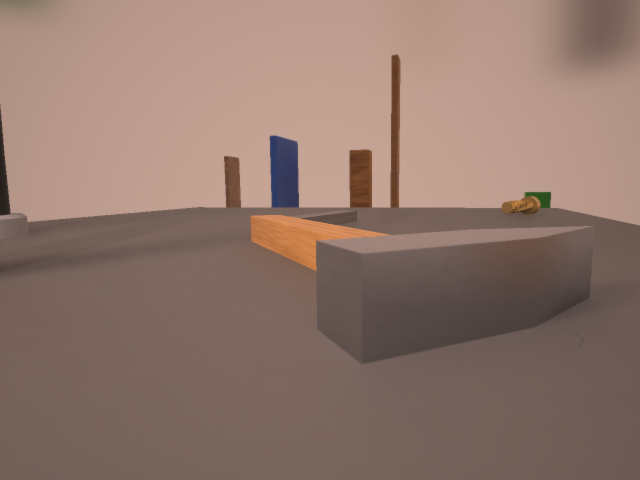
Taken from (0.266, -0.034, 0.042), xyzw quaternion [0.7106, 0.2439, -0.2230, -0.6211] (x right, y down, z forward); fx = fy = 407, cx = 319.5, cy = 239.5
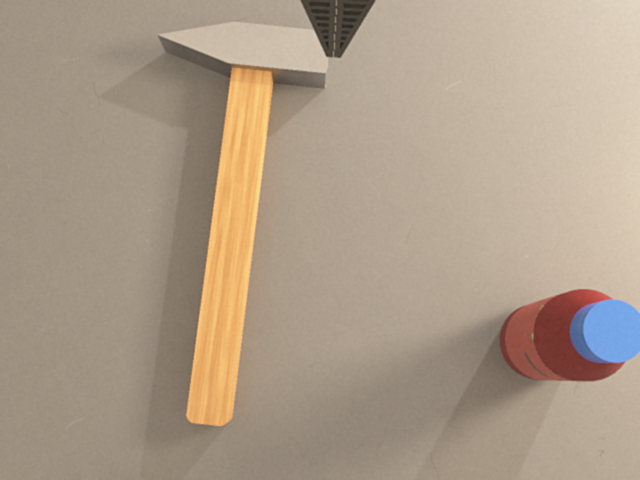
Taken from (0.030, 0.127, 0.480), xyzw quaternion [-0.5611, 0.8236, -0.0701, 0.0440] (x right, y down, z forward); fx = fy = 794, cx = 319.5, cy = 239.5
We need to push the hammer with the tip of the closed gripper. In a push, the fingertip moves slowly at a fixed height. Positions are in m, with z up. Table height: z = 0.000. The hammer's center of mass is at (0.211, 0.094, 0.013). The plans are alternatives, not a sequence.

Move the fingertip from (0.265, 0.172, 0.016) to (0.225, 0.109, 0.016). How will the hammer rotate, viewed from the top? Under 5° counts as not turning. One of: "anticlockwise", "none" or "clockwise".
clockwise

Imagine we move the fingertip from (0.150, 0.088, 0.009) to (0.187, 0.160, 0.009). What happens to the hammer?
It slides, and turns clockwise by about 45° (seen from above).

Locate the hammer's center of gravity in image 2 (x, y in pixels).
(257, 75)

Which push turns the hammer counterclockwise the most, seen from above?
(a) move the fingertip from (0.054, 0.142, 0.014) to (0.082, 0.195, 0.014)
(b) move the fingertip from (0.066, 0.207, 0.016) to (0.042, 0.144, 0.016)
(b)
